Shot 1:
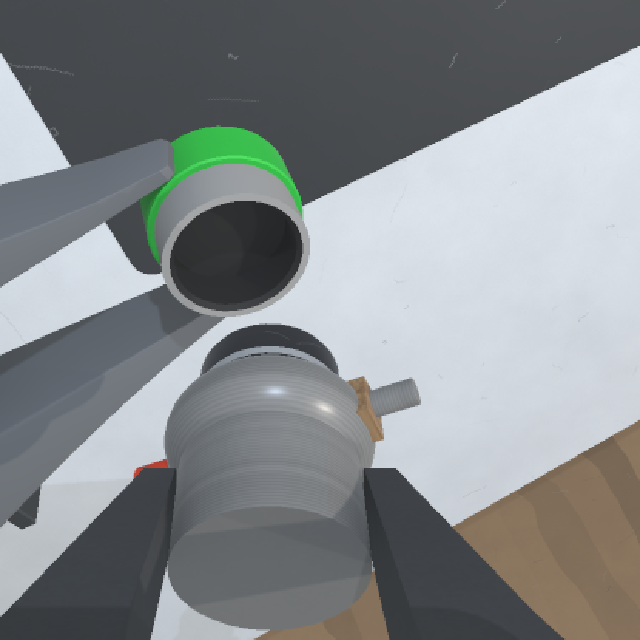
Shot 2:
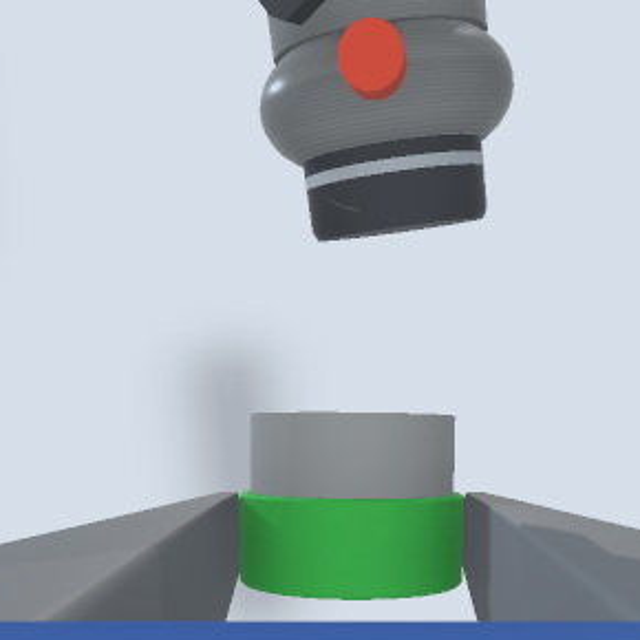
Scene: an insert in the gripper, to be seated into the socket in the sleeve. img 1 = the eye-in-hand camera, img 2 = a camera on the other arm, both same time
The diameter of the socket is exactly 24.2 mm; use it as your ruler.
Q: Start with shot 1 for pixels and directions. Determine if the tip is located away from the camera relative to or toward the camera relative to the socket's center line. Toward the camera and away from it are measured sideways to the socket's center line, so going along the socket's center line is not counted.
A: Away
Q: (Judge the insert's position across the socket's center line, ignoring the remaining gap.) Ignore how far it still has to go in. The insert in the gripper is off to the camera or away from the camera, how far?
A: Away from the camera, 7 mm.
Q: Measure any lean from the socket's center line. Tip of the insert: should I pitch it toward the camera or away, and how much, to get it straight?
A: Toward, 5°
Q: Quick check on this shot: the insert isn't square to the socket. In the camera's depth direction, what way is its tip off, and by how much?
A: Away from the camera, 5°
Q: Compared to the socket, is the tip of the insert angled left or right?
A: Right.
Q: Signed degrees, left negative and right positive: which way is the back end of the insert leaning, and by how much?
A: -12°
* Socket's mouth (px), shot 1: (237, 258)
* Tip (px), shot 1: (269, 373)
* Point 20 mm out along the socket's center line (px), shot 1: (259, 325)
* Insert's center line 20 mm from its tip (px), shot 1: (269, 462)
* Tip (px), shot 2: (400, 229)
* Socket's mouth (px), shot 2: (352, 415)
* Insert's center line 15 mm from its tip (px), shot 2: (386, 111)
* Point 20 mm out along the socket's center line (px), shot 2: (354, 272)
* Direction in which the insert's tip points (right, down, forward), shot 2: [0.13, 0.95, 0.28]
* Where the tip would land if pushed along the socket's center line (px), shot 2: (397, 415)
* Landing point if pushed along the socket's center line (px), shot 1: (241, 285)
